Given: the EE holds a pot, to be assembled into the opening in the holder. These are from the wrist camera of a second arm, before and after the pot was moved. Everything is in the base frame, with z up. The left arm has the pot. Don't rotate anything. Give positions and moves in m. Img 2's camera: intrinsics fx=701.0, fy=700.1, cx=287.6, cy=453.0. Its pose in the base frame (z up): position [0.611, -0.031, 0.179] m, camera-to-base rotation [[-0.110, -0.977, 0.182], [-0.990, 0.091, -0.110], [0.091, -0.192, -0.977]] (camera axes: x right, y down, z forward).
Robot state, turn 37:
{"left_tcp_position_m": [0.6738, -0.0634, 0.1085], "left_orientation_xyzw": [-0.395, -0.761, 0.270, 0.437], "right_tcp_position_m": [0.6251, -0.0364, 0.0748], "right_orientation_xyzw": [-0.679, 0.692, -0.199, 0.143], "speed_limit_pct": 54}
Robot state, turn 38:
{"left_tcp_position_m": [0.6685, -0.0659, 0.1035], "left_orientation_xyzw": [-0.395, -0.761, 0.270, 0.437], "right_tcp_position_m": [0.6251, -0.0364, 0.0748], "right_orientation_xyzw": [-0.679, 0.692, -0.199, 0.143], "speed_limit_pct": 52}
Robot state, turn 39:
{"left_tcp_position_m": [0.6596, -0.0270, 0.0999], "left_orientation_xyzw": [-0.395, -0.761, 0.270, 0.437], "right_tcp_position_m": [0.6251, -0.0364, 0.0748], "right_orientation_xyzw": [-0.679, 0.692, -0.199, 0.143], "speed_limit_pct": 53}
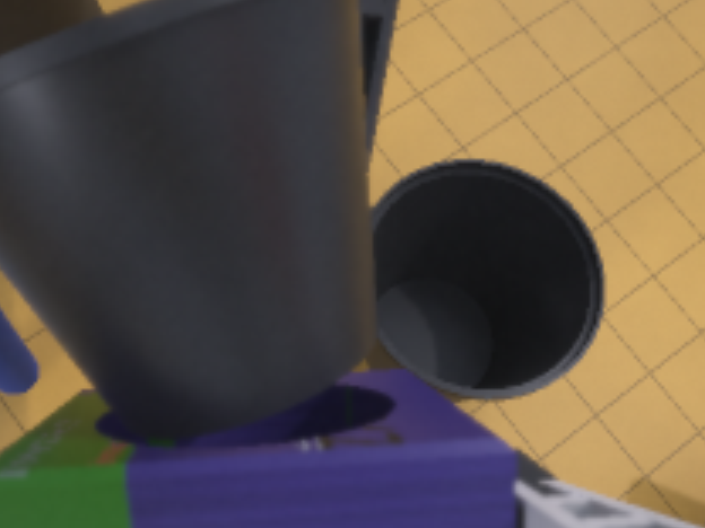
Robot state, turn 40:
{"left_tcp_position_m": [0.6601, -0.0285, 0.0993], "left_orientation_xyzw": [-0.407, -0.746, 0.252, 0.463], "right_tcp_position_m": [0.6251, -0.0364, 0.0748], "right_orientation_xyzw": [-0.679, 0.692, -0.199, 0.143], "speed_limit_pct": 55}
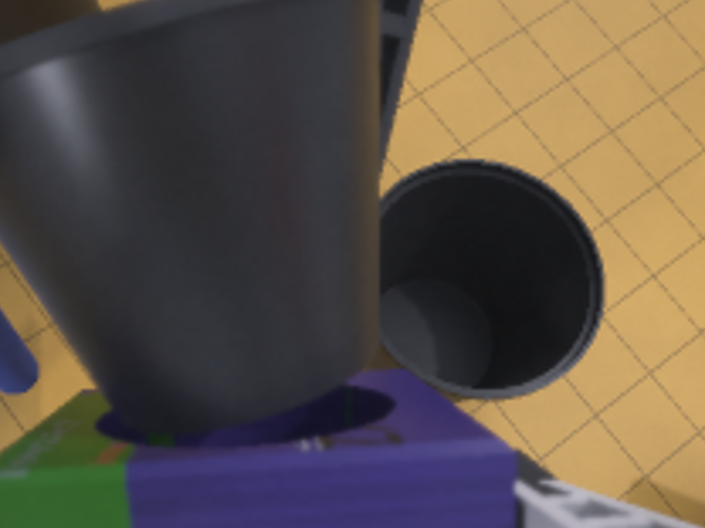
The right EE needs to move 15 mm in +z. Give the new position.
[0.6251, -0.0364, 0.0898]
